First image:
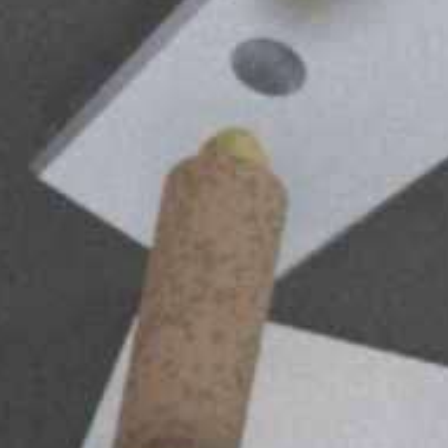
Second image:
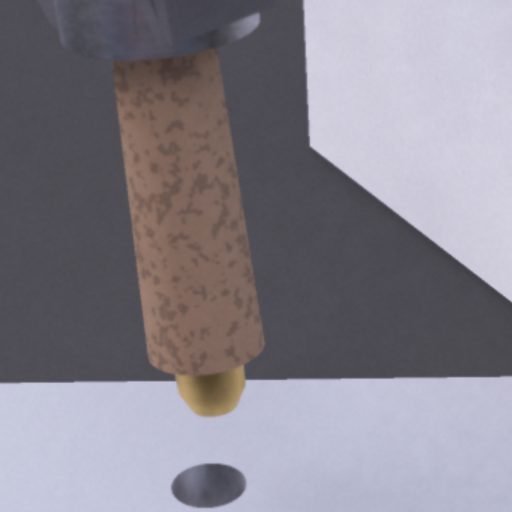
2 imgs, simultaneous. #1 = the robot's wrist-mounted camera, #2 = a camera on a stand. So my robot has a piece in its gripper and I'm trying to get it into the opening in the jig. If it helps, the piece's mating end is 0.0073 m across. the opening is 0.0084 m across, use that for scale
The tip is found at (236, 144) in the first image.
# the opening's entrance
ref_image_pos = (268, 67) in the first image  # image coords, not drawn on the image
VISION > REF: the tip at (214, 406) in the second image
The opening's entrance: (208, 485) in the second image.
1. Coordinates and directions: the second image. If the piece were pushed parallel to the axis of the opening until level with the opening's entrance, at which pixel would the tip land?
(220, 483)
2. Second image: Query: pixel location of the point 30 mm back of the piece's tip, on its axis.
(177, 146)
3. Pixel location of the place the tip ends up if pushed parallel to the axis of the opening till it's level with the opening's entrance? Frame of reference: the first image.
(263, 75)
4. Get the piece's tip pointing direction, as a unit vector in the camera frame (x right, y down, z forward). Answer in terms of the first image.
[0.14, -0.76, 0.63]
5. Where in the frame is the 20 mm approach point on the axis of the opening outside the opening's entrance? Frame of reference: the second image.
(196, 333)
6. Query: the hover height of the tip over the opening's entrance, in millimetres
10 mm
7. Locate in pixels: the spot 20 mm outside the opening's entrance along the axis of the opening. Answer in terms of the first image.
(214, 206)
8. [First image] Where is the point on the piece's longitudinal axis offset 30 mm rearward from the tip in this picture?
(186, 395)
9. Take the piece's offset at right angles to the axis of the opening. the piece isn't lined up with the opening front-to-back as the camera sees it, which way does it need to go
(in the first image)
forward, toward the camera
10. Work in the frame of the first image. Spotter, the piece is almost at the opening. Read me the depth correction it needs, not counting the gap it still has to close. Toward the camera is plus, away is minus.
+1 mm
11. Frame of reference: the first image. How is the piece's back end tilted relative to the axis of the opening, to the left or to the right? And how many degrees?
Right, 7.4°
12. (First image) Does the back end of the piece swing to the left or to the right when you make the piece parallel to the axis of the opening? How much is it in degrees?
Left, 7.4°
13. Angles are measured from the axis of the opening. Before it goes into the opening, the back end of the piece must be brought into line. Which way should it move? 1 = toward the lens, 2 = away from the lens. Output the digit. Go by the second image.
1
